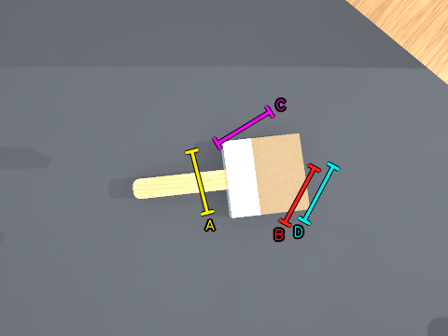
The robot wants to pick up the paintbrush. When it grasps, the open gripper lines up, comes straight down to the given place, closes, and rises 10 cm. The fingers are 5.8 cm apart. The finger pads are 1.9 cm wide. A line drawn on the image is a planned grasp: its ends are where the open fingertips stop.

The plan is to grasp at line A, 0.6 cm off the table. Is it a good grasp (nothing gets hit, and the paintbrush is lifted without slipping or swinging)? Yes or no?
Yes
